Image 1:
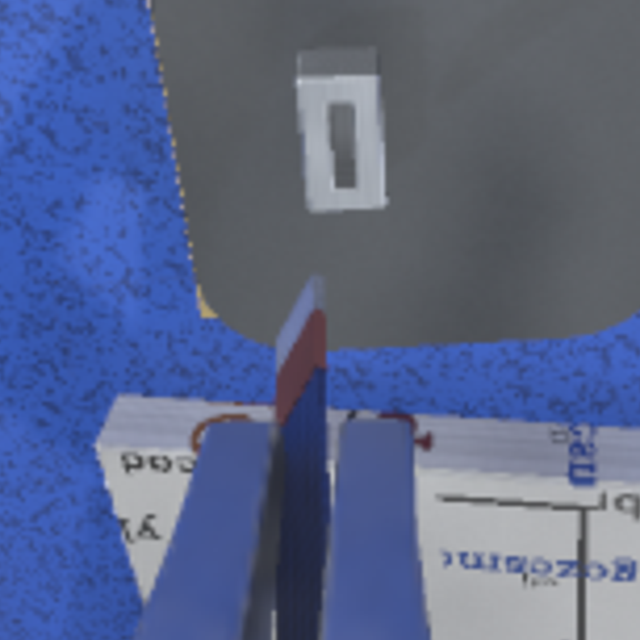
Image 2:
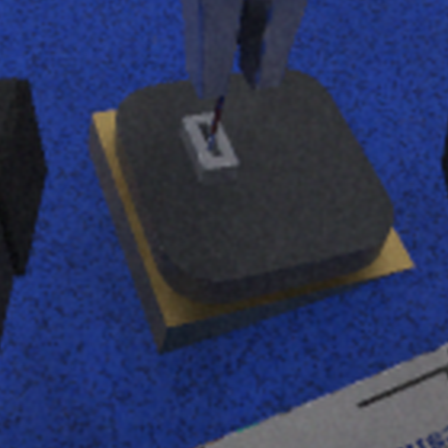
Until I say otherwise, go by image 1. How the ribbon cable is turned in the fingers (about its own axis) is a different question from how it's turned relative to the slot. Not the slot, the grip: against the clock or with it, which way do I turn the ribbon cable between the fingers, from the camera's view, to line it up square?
against
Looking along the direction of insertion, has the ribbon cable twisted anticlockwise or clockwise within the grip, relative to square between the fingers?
clockwise
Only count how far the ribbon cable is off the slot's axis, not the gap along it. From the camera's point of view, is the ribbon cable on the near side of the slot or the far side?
The far side.
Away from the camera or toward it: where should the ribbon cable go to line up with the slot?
Toward it
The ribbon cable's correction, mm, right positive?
2.9 mm
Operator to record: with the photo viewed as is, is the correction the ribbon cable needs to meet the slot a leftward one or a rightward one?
Rightward
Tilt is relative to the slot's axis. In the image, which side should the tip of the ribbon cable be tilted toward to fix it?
Right
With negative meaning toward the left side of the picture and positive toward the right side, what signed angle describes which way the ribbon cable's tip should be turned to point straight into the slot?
+3.3°
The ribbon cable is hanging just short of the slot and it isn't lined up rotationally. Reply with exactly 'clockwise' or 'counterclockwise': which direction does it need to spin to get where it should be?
counterclockwise
